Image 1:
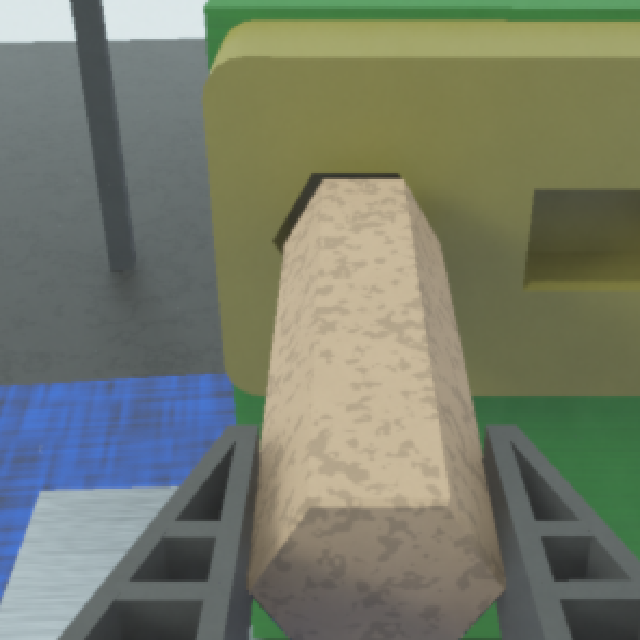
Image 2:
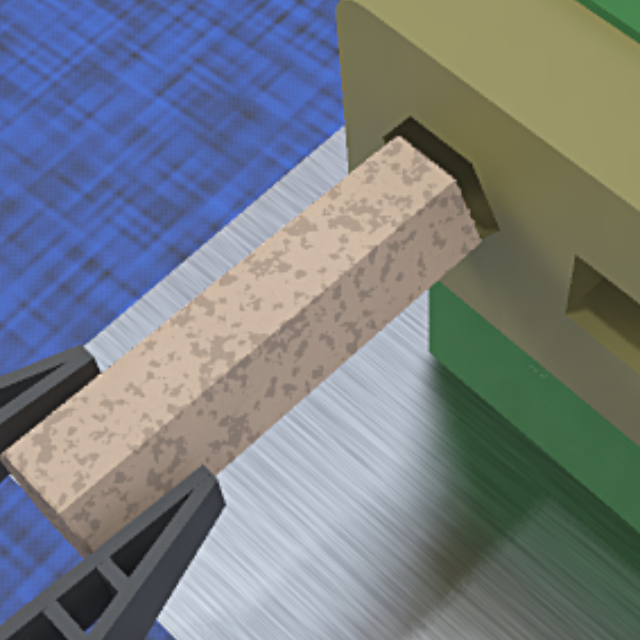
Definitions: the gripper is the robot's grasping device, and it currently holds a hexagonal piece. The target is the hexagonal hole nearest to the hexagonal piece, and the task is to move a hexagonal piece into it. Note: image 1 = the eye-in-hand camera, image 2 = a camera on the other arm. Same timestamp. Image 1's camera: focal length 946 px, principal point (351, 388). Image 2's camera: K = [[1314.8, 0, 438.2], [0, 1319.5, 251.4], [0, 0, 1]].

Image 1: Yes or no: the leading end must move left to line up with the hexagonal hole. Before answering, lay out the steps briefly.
Leading end at (362, 242), hexagonal hole at (354, 241)
Gap along the axis ≈ 5.7 mm
Pushed straight in, it lands at (362, 232)
Its miss has a component of 7.6 px right
Scale that way ≈ 4.35 px/mm
Offset = 7.6 / 4.35 = 1.7 mm
Final answer: yes

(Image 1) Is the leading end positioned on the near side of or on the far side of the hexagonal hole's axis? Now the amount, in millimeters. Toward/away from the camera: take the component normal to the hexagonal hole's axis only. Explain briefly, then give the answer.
Image 1: leading end at (362, 242), hexagonal hole at (354, 241)
Image 2: leading end at (428, 195), hexagonal hole at (439, 182)
Let g be the gap along the axis, d the offset away from image 1's camera, and s the offset to the right in image 1
s ≈ 1.8 mm
In image 1 it looks 0.4 mm out along the axis: 0.42 g + 0.91 d - 0.01 s = 0.4
In image 2 it looks 4.0 mm out along the axis: 0.9 g + 0.38 d - 0.2 s = 4.0
Solving: g = 5.8 mm, d = -2.2 mm
Final answer: 2.2 mm to the near side

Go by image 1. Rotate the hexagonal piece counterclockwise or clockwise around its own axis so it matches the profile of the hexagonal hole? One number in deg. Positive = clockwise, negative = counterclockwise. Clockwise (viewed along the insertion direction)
0
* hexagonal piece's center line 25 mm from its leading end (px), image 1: (364, 295)
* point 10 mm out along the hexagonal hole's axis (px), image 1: (355, 260)
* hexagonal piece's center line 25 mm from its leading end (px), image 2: (349, 261)
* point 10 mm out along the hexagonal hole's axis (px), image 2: (409, 208)
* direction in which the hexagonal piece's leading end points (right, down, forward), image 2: [0.69, -0.60, 0.40]
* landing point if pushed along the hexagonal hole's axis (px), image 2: (445, 181)
